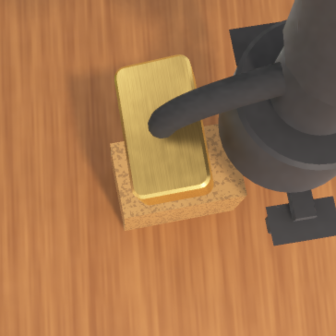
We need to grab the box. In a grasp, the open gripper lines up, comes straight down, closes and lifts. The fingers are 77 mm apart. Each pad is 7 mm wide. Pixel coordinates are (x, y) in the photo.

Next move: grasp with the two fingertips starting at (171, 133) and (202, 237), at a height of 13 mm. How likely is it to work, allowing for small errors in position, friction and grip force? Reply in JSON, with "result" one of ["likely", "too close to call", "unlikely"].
{"result": "likely"}
